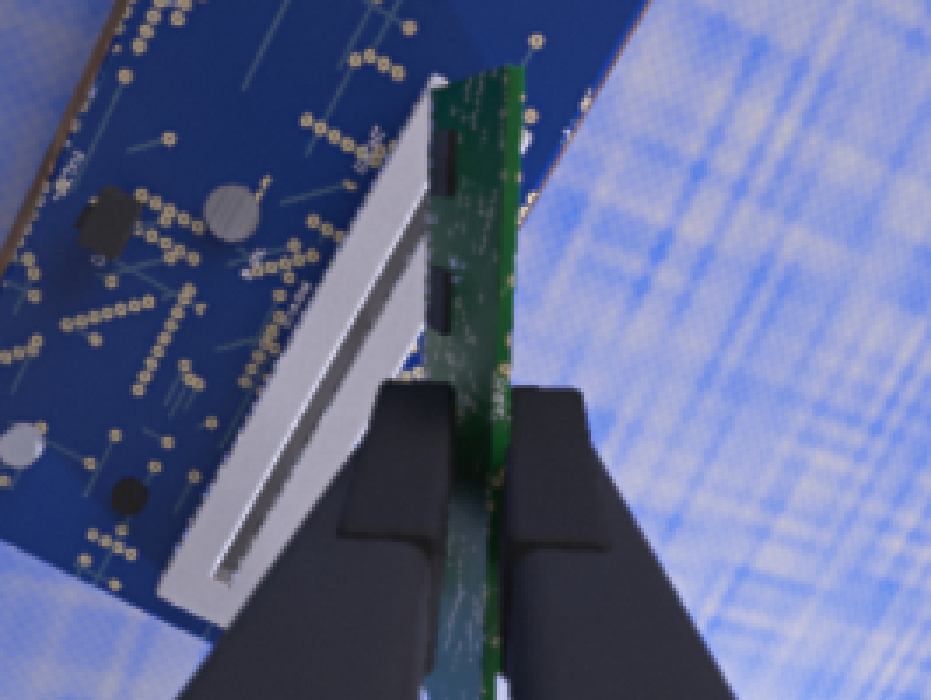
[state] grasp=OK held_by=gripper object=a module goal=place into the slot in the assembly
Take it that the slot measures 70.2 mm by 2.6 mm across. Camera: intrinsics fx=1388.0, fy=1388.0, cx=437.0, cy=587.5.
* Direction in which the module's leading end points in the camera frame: [-0.16, -0.29, 0.94]

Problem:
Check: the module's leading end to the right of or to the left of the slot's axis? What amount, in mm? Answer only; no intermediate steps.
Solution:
Right, 12.1 mm

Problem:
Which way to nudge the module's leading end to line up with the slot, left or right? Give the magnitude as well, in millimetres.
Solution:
Left, 12.1 mm

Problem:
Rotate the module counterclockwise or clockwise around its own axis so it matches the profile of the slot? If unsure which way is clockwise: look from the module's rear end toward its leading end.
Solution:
Clockwise

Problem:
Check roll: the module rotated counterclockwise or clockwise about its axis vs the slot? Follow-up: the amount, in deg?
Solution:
Counterclockwise, 28°

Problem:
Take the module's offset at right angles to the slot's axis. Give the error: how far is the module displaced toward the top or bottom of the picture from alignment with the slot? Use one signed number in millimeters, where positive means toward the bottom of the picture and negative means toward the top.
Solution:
-3.9 mm

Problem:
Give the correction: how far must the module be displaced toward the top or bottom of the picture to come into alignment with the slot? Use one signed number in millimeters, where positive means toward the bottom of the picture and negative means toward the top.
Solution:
+3.9 mm
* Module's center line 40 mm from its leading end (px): [491, 464]
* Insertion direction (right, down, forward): [-0.04, -0.36, 0.93]
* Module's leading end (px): [427, 394]
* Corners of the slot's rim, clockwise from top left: [450, 145], [467, 155], [228, 584], [212, 576]
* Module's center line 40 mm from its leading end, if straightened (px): [443, 495]

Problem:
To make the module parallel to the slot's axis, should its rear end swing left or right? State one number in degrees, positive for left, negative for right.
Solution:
6

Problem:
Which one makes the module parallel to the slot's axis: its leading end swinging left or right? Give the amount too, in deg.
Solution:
Right, 6°

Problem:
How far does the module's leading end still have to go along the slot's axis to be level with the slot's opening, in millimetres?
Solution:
Can't tell exactly when looking along the axis: roughly 11 to 31 mm. A side view would help.

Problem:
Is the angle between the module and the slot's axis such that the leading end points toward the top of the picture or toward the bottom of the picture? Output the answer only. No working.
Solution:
Down

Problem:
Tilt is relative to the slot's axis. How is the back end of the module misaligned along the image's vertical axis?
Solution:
Tilted up
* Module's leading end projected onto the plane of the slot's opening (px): [420, 348]
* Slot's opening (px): [333, 376]
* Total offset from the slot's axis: 12.7 mm
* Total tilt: 8°
